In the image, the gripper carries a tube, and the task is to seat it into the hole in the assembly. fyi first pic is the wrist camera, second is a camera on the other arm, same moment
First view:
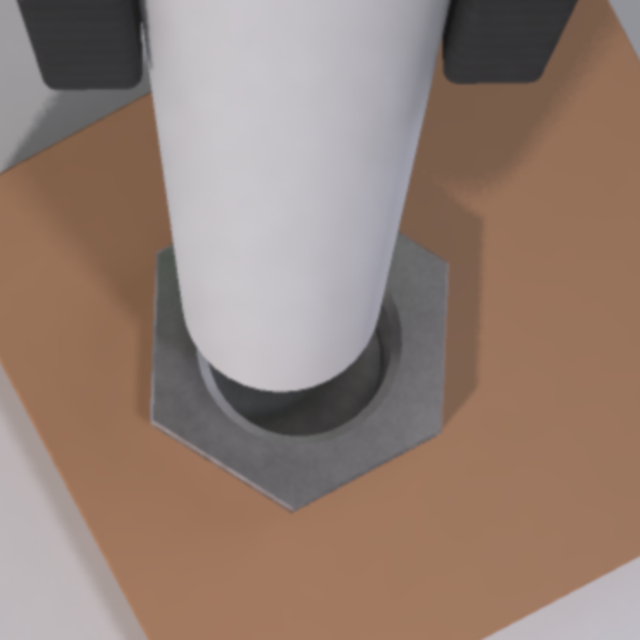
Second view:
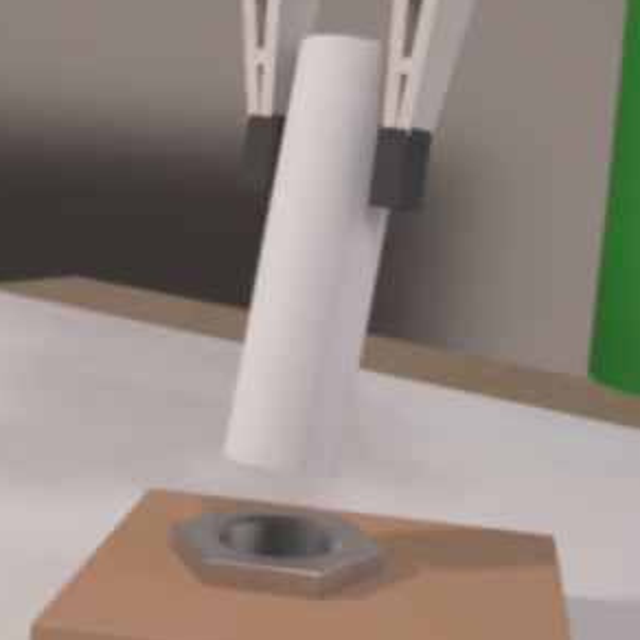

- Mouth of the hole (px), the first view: (299, 341)
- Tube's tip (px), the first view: (281, 296)
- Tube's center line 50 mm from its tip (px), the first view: (290, 64)
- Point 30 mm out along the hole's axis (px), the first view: (310, 296)
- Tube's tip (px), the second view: (280, 465)
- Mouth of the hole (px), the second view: (277, 535)
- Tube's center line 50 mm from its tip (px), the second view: (325, 230)
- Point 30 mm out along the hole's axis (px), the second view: (288, 395)
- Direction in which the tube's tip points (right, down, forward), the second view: [-0.19, 0.98, 0.00]
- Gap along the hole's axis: 13.9 mm
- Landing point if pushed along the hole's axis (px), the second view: (275, 529)
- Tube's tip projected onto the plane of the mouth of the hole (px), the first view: (278, 317)
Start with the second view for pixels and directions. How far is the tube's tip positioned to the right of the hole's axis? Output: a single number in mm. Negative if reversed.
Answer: -0.5
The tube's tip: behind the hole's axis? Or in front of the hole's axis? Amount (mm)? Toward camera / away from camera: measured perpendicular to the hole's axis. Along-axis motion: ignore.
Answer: Behind, 4.2 mm
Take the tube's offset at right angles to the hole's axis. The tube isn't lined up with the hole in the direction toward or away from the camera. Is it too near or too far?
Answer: Too far
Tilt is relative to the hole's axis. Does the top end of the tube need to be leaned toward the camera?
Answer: Yes
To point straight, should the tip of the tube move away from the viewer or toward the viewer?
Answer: away
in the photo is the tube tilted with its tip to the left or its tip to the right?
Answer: left
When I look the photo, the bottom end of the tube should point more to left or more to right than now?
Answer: right
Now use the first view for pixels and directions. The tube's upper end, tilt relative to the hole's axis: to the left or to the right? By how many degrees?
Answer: Left, 1°
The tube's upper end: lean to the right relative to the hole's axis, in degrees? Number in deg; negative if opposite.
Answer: -1
